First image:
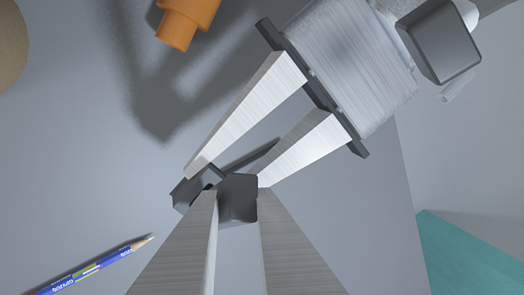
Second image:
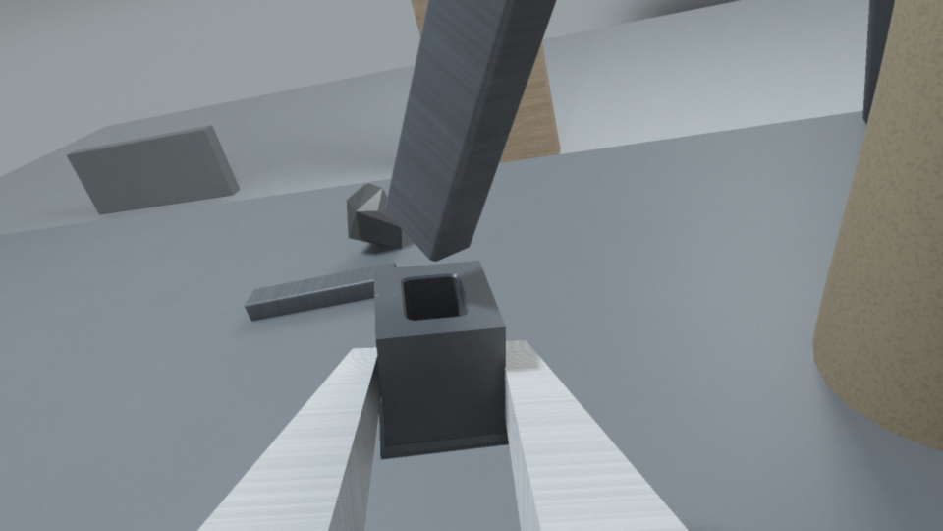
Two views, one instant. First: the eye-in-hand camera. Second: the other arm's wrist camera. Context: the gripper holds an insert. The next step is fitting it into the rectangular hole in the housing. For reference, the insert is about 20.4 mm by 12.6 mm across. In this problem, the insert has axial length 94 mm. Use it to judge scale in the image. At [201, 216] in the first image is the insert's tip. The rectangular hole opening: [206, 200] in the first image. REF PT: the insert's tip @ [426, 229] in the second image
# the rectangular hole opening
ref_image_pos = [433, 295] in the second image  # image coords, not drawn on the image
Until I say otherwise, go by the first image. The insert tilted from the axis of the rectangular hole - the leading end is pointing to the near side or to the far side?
Far side
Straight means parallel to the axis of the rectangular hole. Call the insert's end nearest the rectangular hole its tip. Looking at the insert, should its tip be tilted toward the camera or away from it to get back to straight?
toward
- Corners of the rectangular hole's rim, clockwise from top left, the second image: [402, 278], [456, 273], [468, 314], [407, 320]
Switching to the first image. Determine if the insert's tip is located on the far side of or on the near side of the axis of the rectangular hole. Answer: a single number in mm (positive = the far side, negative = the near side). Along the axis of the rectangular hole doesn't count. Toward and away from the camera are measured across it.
4.3
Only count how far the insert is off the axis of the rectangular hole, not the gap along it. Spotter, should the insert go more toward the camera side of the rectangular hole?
Yes
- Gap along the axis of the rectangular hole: 14.2 mm
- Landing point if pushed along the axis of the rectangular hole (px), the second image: [429, 281]
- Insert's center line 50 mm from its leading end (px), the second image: [478, 41]
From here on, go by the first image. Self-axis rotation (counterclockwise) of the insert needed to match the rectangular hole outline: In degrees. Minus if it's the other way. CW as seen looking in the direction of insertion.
-35
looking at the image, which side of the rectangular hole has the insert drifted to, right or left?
left
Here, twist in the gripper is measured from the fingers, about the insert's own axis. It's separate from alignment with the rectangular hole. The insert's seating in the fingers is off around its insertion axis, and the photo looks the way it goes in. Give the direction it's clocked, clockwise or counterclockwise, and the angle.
clockwise, 4°
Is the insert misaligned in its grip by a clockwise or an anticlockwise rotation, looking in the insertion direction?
Clockwise
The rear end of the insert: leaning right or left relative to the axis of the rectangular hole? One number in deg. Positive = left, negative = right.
-12
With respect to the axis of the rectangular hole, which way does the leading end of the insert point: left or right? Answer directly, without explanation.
Left
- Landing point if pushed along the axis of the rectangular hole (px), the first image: [199, 208]
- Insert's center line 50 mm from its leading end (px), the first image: [219, 208]
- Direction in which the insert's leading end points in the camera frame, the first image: [-0.34, 0.26, 0.90]
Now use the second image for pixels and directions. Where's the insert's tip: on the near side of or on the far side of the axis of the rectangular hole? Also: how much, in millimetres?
Far side, 7.6 mm
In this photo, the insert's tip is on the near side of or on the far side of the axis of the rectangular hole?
Far side
